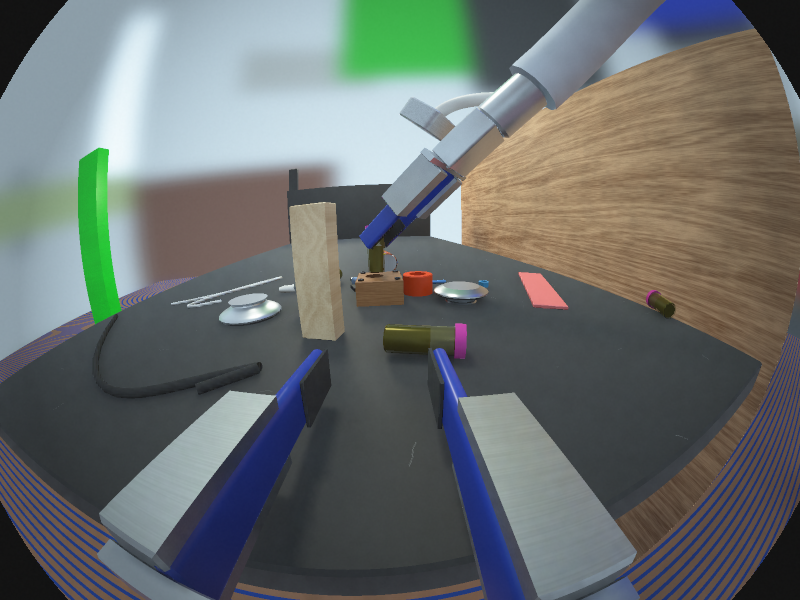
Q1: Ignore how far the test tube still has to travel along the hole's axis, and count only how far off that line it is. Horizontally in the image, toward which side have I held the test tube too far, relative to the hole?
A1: The right.
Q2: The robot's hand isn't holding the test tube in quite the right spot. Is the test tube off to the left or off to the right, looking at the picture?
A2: It's off to the right.
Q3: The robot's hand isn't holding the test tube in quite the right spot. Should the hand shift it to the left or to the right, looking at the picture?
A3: It should shift it to the left.
